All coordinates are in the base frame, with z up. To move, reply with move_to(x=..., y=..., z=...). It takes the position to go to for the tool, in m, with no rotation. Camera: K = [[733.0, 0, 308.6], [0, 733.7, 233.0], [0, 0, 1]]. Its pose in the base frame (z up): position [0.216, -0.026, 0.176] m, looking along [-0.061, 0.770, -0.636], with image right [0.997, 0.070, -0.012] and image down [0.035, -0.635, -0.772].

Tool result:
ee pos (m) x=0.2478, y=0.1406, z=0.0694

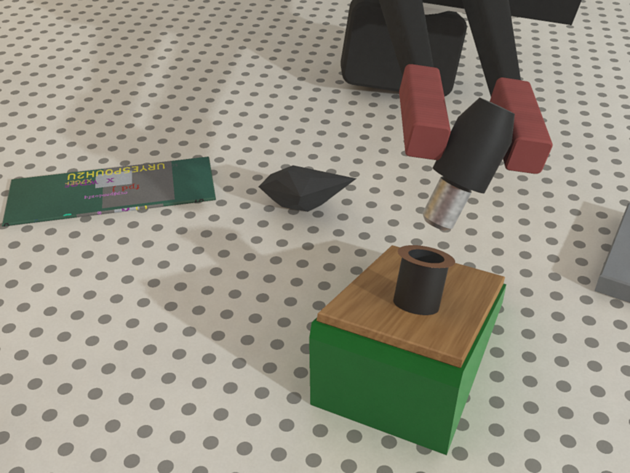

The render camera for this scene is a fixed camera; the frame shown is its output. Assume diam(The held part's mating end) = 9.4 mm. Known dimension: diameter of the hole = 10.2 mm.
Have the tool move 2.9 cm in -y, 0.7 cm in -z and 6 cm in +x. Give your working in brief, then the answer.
Now at x=0.2478, y=0.1406, z=0.0694
Move by x=0.0600, y=-0.0290, z=-0.0070
x: 0.2478 + 0.0600 = 0.3078
y: 0.1406 - 0.0290 = 0.1116
z: 0.0694 - 0.0070 = 0.0624
So: move_to(x=0.3078, y=0.1116, z=0.0624)
